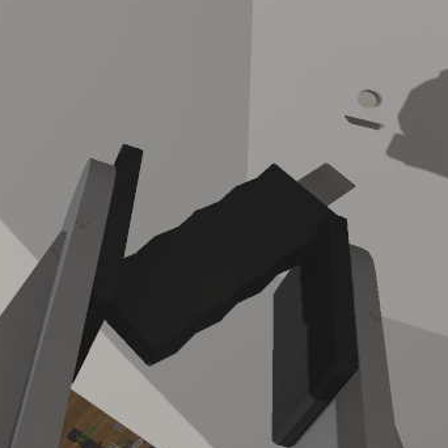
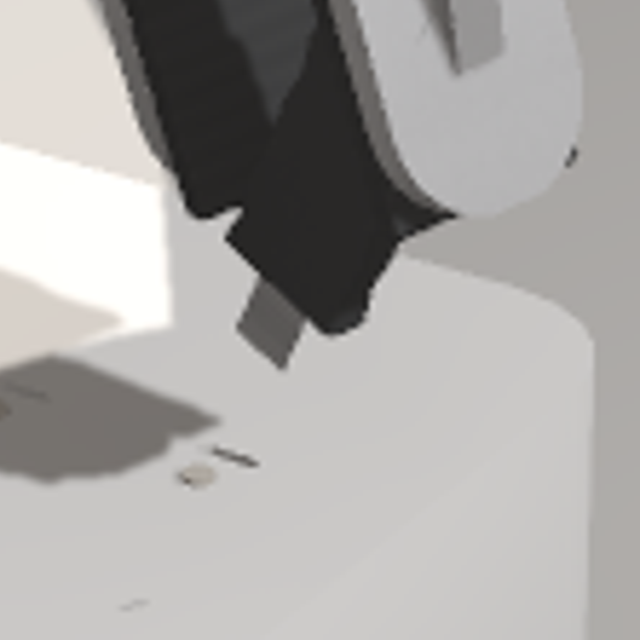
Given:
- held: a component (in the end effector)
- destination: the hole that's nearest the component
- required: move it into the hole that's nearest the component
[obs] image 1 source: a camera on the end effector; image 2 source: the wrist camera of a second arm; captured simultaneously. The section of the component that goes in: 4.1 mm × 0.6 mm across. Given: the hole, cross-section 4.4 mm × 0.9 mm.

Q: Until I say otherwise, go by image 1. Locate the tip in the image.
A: (340, 176)
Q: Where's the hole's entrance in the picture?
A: (364, 123)
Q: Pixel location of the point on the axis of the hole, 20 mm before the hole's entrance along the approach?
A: (302, 248)
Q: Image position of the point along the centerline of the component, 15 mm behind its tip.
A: (236, 245)
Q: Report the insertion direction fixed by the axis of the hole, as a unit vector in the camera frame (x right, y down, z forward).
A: [0.41, -0.58, 0.70]
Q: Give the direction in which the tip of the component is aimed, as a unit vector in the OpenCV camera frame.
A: [0.74, -0.42, 0.53]
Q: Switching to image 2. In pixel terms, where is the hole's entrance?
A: (229, 455)
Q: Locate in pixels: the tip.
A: (262, 349)
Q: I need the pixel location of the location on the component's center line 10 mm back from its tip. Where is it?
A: (317, 225)
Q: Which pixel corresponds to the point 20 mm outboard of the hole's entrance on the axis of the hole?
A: (227, 145)
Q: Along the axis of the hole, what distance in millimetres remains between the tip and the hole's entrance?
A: 6 mm
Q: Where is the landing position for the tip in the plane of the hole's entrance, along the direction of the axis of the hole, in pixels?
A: (262, 439)
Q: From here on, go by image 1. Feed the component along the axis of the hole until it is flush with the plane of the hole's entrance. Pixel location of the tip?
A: (356, 142)
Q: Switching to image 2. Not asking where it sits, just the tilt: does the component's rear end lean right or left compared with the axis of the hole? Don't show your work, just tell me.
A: Right
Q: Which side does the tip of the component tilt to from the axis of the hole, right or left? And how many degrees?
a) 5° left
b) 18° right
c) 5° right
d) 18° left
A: d
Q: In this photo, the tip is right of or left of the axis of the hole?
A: Right
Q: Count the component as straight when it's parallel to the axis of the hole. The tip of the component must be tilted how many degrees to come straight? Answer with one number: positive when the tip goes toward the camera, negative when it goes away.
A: +14°
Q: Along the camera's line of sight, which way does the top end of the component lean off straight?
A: Toward the camera
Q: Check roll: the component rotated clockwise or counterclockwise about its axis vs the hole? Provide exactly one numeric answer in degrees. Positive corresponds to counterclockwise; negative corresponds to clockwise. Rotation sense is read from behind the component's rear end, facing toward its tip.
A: -10
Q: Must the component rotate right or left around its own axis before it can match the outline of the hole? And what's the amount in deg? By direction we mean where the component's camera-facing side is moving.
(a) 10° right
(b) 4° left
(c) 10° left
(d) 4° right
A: a
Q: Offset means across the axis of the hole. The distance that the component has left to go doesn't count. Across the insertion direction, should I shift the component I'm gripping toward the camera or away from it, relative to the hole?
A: I should shift it toward the camera.
